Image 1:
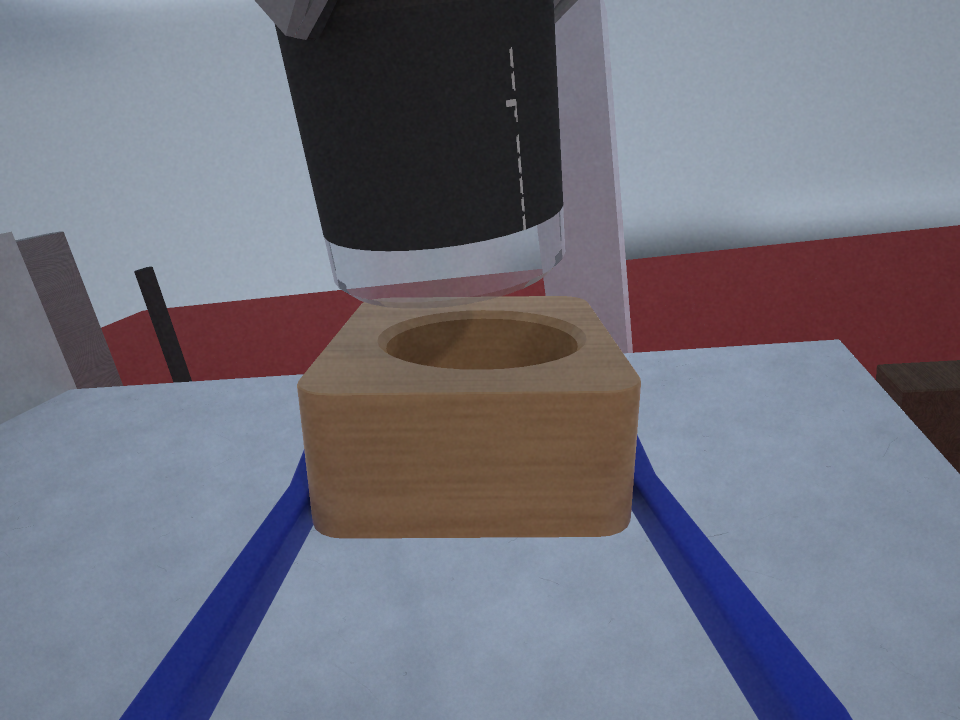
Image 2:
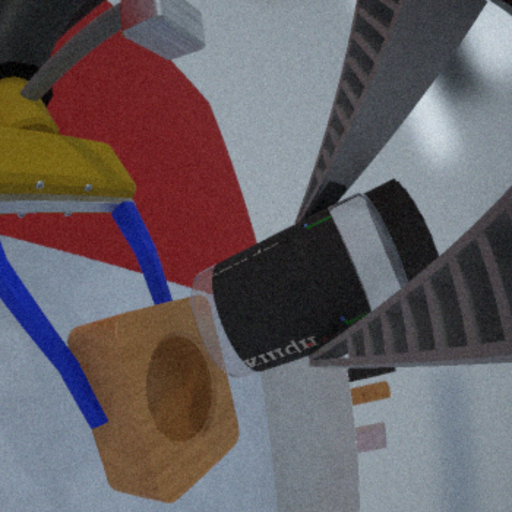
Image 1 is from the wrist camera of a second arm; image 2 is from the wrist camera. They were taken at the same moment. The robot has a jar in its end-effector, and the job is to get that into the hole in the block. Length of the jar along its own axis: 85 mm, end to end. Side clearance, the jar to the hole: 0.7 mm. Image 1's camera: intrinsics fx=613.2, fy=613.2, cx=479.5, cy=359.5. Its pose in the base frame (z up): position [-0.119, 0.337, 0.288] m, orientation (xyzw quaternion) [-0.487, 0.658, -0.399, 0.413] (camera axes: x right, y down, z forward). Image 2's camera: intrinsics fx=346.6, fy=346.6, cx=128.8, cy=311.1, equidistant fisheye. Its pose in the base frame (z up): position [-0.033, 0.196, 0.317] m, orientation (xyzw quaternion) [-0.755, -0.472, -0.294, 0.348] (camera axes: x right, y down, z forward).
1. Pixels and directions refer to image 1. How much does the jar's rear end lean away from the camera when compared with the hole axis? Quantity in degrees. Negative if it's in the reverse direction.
-8
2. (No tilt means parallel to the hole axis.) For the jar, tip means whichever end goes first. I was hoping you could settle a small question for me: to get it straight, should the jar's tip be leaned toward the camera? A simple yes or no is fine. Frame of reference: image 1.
Yes
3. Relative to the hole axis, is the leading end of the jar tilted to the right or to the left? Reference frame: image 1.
Right
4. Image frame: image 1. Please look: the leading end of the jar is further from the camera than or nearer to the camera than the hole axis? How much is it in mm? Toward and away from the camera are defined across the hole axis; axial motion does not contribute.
Nearer, 24 mm
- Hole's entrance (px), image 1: (481, 335)
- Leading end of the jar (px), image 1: (450, 267)
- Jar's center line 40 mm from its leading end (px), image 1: (420, 45)
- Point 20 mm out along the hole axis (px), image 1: (480, 254)
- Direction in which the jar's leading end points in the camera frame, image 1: [0.11, 0.88, 0.45]
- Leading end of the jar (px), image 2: (221, 324)
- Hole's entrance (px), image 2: (186, 388)
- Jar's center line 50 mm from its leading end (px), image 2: (334, 276)
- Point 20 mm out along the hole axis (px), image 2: (225, 384)
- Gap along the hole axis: 21 mm
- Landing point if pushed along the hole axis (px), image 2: (180, 333)
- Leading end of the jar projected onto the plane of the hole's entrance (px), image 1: (453, 366)
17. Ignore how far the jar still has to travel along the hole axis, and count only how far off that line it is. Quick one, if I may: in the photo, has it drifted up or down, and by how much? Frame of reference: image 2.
Up, 24 mm
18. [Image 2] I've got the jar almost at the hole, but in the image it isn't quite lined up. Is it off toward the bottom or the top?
top
